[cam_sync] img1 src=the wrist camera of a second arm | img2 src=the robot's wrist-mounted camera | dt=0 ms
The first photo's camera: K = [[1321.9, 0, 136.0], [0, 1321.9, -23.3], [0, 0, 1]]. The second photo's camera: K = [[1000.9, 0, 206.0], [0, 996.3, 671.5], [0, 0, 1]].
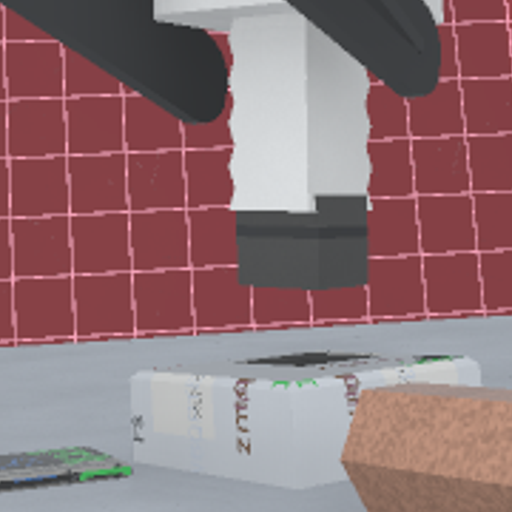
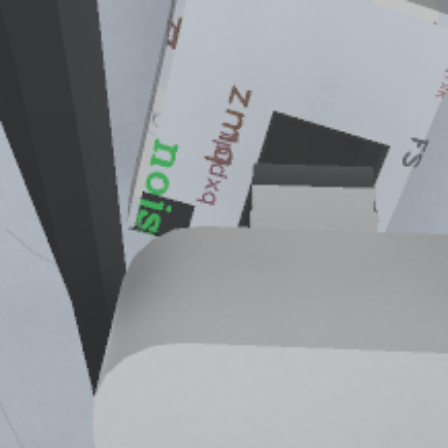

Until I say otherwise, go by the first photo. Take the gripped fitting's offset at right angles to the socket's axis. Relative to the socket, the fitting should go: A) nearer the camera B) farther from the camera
B

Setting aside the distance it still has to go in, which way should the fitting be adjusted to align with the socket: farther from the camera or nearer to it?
Farther

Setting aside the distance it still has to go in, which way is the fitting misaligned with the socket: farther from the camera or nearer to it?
Nearer

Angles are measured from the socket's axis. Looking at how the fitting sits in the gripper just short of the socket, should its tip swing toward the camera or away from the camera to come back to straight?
Its tip should swing 2° toward the camera.

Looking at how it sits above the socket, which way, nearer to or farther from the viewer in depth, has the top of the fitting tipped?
Toward the viewer

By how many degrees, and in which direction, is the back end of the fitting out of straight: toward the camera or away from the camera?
2°, toward the camera

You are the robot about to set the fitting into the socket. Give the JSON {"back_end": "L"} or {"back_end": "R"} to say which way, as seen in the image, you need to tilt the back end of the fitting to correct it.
{"back_end": "L"}

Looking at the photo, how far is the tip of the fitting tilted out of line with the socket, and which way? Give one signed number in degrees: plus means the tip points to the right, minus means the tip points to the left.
-4°

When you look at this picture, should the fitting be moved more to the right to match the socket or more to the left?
left

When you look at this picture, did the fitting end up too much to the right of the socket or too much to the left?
right

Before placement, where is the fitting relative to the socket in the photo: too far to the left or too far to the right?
It's too far to the right.
